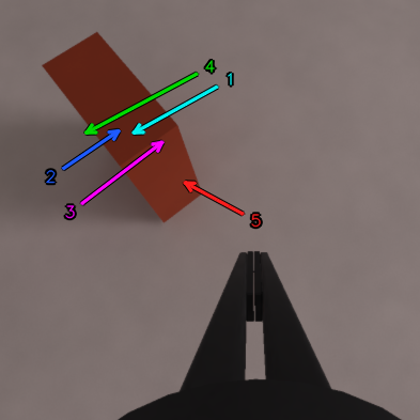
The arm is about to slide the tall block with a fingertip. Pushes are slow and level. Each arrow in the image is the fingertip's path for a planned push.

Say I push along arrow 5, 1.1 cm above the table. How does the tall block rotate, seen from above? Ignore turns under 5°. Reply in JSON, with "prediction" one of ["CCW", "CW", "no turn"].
{"prediction": "no turn"}
